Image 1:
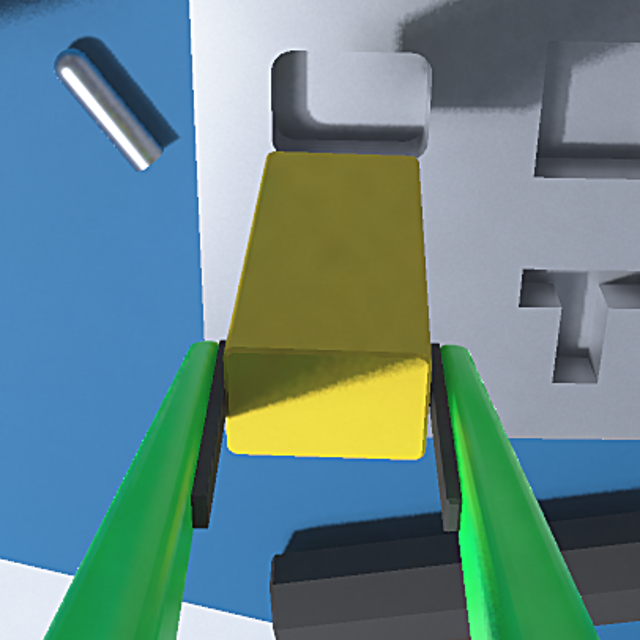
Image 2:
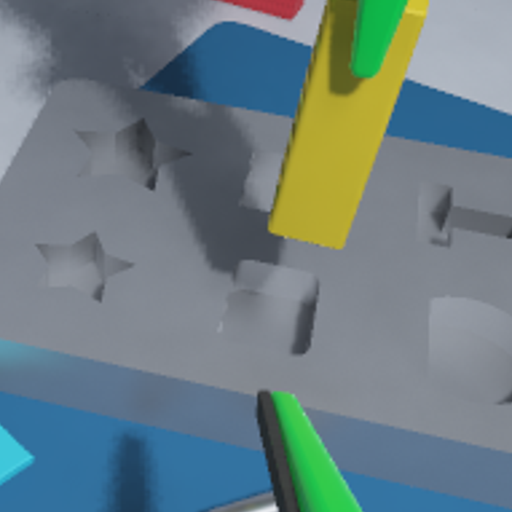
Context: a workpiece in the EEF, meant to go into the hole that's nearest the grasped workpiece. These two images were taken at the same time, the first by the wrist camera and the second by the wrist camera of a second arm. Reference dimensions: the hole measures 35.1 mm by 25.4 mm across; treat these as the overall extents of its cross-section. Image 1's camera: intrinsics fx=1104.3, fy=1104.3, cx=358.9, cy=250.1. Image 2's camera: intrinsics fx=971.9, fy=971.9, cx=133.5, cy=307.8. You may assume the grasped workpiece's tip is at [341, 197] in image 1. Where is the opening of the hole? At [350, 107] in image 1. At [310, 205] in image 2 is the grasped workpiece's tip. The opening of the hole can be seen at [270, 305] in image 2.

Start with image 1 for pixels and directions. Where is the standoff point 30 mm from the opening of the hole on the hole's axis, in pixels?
[352, 159]
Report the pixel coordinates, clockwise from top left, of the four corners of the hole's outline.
[270, 50], [433, 53], [427, 161], [272, 158]
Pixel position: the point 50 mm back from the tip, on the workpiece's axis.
[331, 348]
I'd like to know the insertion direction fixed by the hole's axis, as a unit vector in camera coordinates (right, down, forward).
[-0.01, -0.46, 0.89]
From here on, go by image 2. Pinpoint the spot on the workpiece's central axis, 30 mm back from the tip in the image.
[341, 108]
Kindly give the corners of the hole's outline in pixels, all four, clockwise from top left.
[236, 257], [321, 274], [308, 359], [216, 339]
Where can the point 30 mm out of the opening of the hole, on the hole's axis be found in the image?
[289, 224]
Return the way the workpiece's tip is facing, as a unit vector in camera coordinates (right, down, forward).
[-0.10, 0.68, 0.73]
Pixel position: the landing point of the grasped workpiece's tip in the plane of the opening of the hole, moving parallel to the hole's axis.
[284, 313]
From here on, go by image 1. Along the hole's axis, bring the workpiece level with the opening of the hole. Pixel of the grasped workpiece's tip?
[341, 125]
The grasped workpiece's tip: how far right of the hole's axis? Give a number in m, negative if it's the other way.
-0.0021
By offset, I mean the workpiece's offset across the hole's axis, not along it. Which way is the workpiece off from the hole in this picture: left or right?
left
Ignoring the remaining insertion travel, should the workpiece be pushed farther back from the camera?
No.
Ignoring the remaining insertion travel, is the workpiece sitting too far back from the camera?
Yes.
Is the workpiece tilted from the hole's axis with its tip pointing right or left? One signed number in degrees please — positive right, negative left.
2
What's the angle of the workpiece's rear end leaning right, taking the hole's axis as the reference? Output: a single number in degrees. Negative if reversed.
-2
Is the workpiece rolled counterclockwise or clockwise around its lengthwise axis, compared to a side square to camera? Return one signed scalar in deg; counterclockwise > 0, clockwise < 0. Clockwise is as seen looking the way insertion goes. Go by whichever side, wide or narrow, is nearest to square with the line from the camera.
3
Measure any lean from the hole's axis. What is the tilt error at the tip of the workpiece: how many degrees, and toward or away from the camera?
3° toward the camera
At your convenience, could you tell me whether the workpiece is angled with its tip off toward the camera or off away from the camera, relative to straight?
Toward
